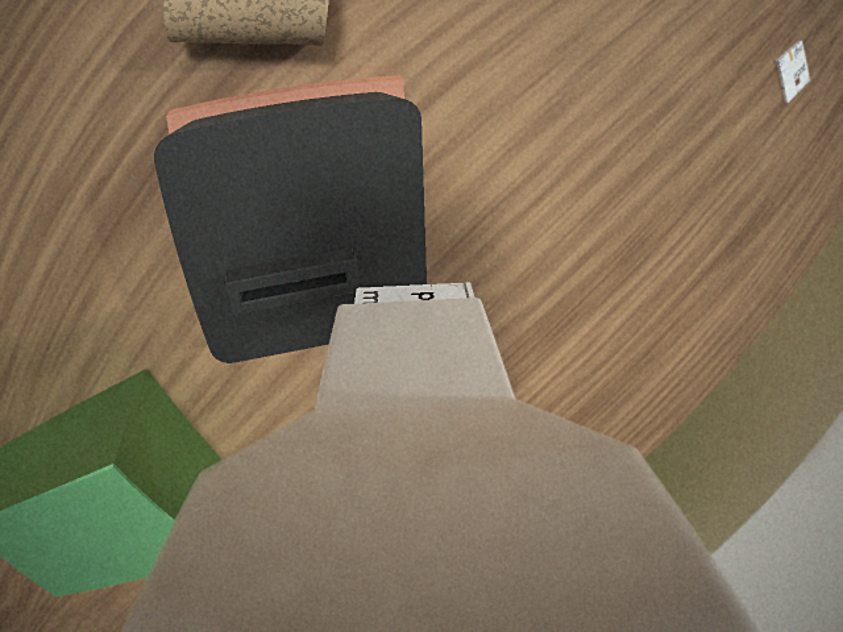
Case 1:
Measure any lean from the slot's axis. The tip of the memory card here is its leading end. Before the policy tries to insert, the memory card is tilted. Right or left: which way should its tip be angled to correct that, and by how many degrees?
Left, 14 degrees
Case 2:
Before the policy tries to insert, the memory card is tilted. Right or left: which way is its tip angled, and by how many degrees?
Right, 14 degrees
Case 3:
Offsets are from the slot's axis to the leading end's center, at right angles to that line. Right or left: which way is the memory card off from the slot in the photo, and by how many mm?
Right, 25.0 mm
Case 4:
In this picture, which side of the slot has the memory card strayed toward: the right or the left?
It has strayed toward the right.
